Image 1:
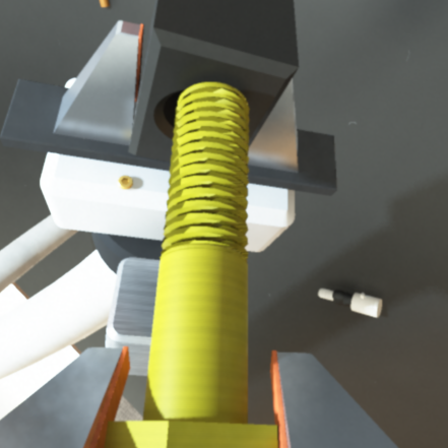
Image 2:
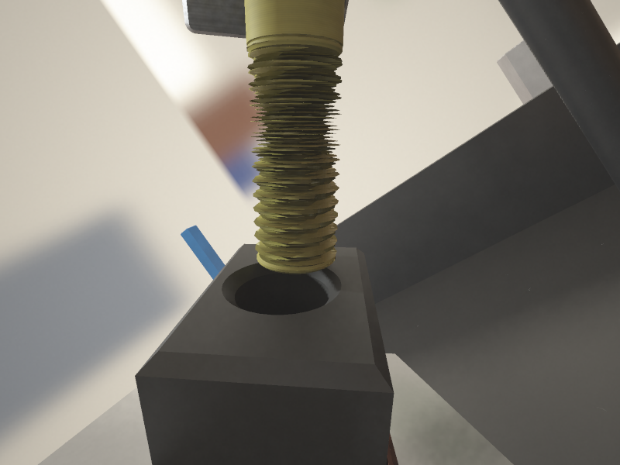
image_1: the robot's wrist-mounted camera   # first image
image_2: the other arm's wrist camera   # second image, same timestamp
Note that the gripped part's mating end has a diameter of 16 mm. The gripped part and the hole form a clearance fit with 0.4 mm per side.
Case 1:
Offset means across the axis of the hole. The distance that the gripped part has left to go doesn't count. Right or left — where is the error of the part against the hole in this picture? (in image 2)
Right
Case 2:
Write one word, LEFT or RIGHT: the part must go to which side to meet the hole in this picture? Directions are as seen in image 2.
LEFT
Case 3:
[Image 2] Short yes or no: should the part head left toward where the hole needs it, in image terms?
Yes
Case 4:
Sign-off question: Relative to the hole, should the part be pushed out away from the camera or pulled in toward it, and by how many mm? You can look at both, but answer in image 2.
In toward the camera, 7 mm
